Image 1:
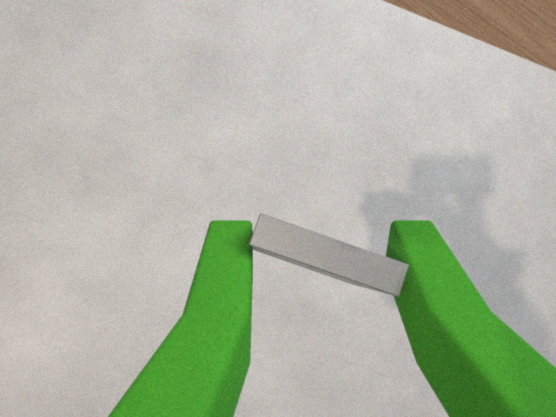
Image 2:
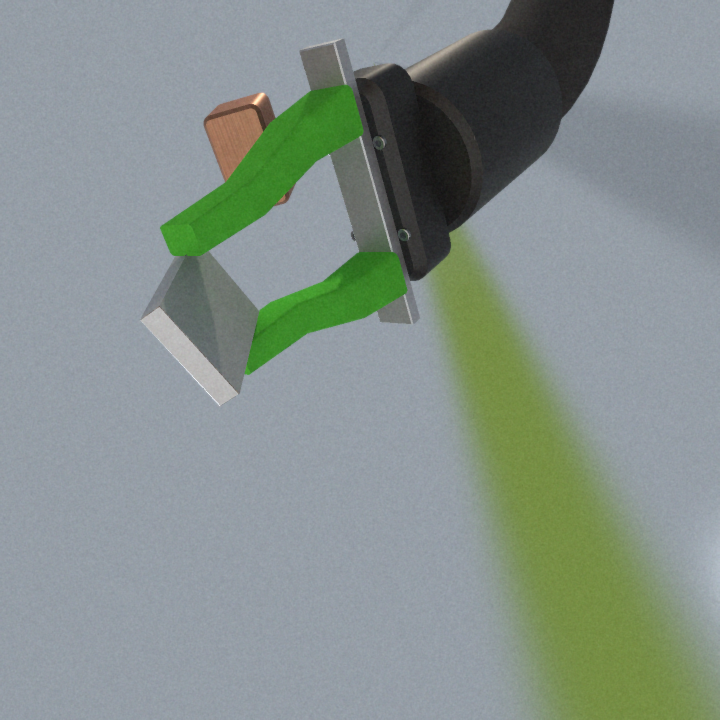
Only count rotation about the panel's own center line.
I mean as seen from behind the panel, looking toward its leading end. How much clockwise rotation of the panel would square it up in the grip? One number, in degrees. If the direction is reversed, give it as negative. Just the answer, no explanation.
-19.3

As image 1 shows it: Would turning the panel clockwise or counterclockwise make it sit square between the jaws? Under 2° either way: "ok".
Counterclockwise

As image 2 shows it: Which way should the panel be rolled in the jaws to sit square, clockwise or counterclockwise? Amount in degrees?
Clockwise, 19.3°

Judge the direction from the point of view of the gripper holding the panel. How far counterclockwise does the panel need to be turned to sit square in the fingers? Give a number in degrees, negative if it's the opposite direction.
+19.3
